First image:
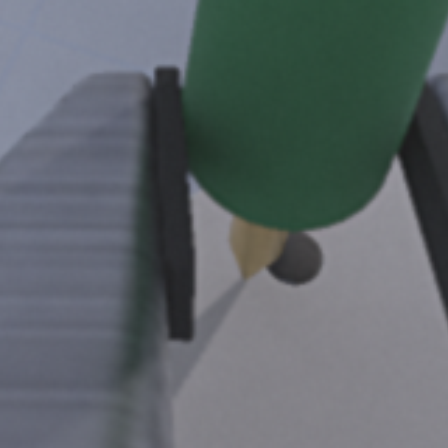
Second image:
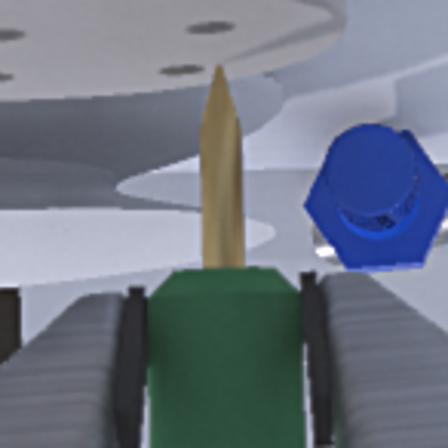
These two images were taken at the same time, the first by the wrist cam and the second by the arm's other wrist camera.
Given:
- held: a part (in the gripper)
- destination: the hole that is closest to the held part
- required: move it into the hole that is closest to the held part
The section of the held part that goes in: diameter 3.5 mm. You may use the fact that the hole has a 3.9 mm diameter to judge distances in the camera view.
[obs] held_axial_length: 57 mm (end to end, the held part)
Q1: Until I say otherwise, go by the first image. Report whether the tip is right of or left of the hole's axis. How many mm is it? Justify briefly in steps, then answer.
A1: Tip at (246, 276), hole at (293, 257)
Gap along the axis ≈ 0.2 mm
Pushed straight in, it lands at (245, 277)
Its miss has a component of 42.1 px left
Scale that way ≈ 15.65 px/mm
Offset = 42.1 / 15.65 = 2.7 mm
Final answer: left, 2.7 mm
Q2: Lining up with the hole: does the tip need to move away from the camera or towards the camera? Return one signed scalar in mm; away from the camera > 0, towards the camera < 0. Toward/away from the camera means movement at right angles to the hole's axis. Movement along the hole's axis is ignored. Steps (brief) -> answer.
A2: The first image: tip at (246, 276), hole at (293, 257)
The second image: tip at (219, 65), hole at (181, 70)
Let g be the gap along the axis, d the offset away from the first image's camera, and s the offset to the right in the first image
s ≈ -2.7 mm
In the first image it looks -2.0 mm out along the axis: 0.43 g + 0.9 d + 0.03 s = -2.0
In the second image it looks -0.1 mm out along the axis: 0.98 g + 0.19 d - 0.04 s = -0.1
Solving: g = 0.2 mm, d = -2.2 mm
Final answer: 2.2
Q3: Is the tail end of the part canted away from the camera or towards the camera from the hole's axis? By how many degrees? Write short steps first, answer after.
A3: If it were straight, the part would be seen about 24° from end-on
It's seen about 27° from end-on
Its tail end leans 27 - 24 = 3° away from the camera, so its tip points towards the camera
Final answer: away, 3°
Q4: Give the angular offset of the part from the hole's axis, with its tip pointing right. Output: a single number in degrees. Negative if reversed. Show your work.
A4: Tip at (246, 276)
20 mm back along its center line: (290, 114)
If it were straight, that would be at (274, 126)
The difference has a component of 13.5 px right
At about 18.46 px/mm, that's 13.5 / 18.46 = 0.7 mm
Its tail end leans asin(0.7 / 20) = 2° that way, so its tip points left
Final answer: -2
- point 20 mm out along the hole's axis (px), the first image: (329, 104)
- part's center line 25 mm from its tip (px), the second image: (226, 388)
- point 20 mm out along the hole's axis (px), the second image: (197, 323)
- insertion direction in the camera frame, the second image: [-0.08, -0.96, 0.28]
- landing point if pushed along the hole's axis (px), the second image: (219, 63)
